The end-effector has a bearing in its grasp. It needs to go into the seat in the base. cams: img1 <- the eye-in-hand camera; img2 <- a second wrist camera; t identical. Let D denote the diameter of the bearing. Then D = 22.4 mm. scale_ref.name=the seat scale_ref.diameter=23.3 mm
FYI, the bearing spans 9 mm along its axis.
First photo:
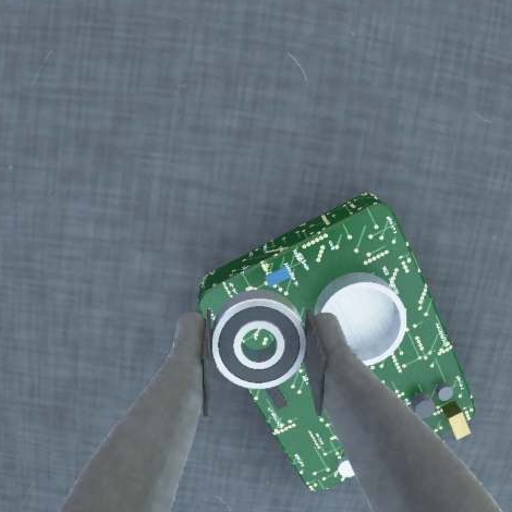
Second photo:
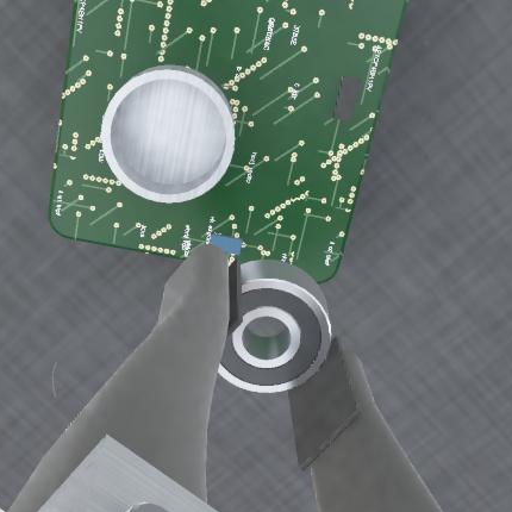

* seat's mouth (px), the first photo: (362, 325)
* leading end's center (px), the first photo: (257, 333)
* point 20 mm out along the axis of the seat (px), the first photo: (377, 354)
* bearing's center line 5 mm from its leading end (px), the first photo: (258, 340)
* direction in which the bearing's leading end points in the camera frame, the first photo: [0.00, -0.28, 0.96]
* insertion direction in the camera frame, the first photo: [0.00, -0.35, 0.94]
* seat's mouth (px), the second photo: (168, 138)
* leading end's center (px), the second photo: (266, 316)
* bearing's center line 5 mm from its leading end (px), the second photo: (266, 328)
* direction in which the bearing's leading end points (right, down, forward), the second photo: [0.04, -0.40, 0.91]
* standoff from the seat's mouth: 26.7 mm
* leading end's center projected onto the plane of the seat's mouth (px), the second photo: (260, 267)
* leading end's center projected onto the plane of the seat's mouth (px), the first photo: (253, 296)
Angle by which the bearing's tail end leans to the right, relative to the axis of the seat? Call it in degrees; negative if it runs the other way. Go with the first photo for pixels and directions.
1
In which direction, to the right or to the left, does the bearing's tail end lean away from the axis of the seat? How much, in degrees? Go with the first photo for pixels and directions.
right, 1°
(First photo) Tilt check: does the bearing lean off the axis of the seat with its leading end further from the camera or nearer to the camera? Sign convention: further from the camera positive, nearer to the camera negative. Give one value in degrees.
4
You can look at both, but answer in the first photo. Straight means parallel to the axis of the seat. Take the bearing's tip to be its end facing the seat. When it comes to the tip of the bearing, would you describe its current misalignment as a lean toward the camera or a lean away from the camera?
Away
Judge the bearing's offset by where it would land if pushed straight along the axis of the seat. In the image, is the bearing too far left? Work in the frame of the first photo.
Yes
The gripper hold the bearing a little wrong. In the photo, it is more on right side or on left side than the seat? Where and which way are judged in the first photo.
Left side
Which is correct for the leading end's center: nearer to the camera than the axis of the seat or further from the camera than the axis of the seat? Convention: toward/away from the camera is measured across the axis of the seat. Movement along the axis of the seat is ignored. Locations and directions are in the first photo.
nearer
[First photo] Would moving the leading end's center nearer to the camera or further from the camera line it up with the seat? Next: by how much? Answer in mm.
further, 19.4 mm
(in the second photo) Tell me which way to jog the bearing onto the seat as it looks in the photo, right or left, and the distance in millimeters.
Left, 19.0 millimeters
